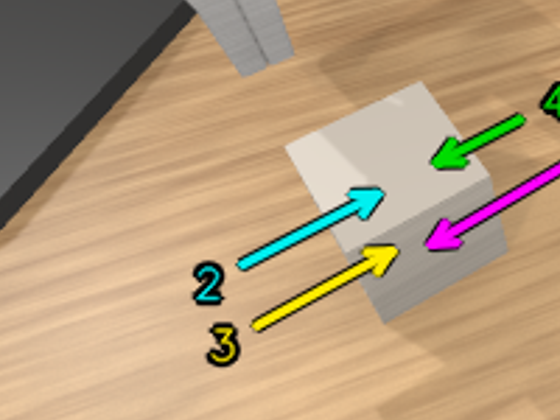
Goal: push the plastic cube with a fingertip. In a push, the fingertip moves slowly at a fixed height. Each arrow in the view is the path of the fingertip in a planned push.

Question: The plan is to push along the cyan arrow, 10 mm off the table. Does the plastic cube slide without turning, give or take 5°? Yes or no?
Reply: No
